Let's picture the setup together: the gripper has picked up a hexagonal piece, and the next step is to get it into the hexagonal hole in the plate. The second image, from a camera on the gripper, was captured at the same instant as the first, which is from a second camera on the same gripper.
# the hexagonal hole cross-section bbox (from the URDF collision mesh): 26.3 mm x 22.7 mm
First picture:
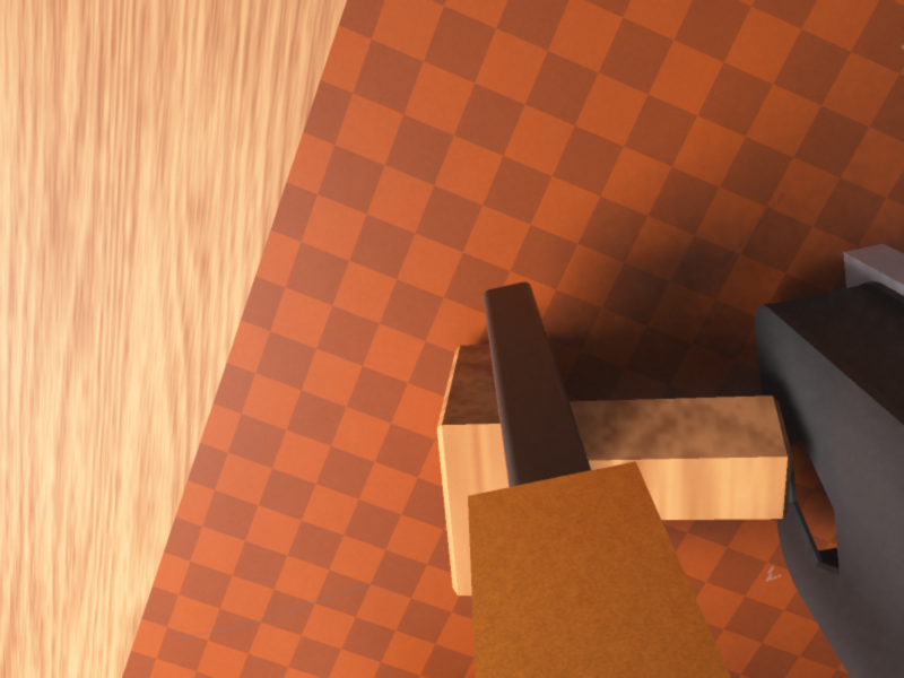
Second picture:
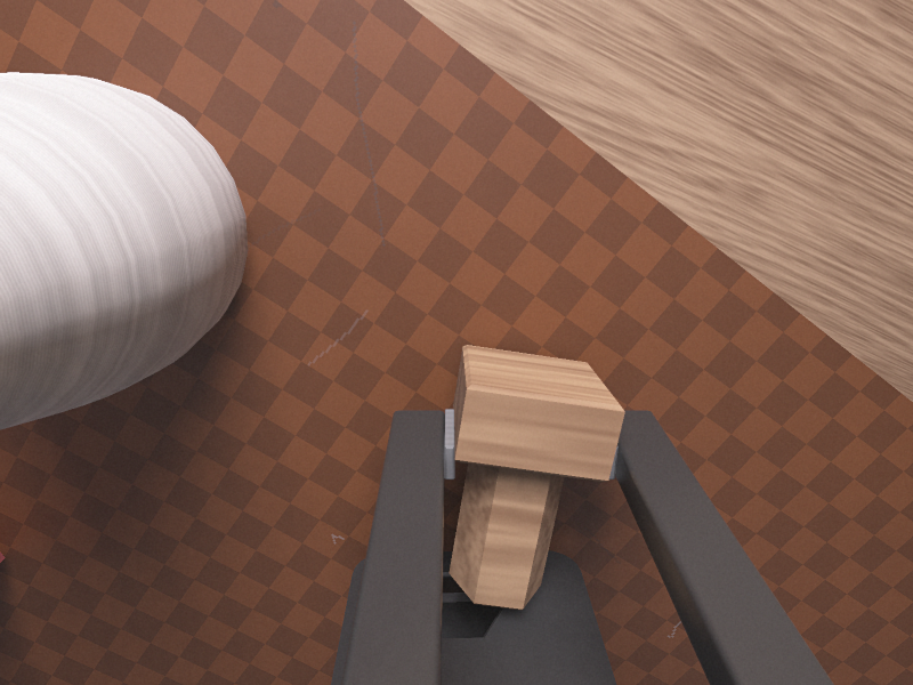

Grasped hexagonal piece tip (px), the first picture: [774, 456]
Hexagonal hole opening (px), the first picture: [808, 505]
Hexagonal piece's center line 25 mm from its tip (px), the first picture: [639, 458]
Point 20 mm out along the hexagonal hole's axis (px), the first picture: [703, 525]
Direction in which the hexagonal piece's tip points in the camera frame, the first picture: [0.99, -0.04, -0.13]
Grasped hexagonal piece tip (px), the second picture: [494, 582]
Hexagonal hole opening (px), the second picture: [455, 602]
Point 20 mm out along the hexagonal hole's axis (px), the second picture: [456, 541]
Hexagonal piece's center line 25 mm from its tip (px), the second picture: [510, 501]
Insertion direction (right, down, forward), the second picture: [0.00, 0.94, 0.34]
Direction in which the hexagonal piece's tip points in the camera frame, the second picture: [-0.15, 0.96, 0.25]
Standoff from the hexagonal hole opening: 5 mm
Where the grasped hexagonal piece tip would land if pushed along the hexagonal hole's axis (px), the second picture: [493, 596]
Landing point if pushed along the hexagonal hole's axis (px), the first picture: [799, 451]
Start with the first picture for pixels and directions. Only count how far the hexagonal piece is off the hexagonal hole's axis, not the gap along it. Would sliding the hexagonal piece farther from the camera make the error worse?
No
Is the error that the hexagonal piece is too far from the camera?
No
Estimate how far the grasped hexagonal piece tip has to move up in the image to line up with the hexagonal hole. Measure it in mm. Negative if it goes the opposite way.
-10
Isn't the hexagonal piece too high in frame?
Yes
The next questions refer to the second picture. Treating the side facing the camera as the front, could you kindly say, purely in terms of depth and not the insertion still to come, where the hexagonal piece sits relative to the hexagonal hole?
Behind it
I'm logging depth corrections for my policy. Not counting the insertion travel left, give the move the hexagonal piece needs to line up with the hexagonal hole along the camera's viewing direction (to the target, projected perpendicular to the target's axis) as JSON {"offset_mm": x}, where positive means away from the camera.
{"offset_mm": -3}
